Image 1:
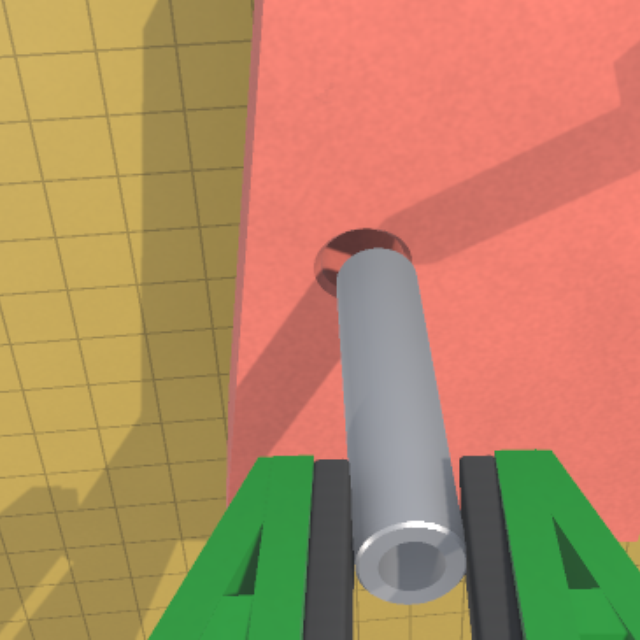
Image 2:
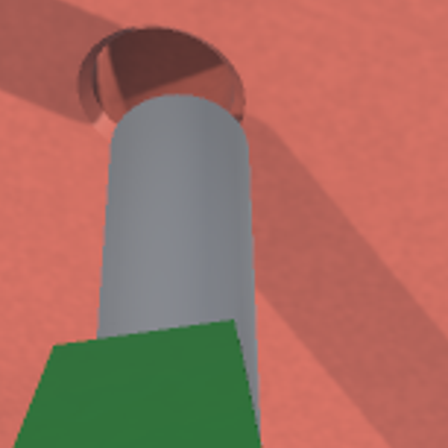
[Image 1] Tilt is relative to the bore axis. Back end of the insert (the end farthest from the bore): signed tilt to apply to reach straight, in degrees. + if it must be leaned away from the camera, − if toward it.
7.6°

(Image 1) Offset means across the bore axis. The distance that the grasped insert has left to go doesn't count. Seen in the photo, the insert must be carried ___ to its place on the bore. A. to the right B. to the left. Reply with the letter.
B

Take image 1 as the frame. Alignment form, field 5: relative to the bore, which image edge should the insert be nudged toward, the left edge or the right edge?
Left edge

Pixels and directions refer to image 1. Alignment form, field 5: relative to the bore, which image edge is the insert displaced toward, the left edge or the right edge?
Right edge

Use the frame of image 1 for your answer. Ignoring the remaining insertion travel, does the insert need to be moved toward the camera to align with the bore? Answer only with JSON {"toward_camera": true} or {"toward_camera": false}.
{"toward_camera": false}

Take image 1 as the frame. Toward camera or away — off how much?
1.3 mm toward the camera.

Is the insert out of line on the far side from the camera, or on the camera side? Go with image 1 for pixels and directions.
On the camera side, 1.3 mm.
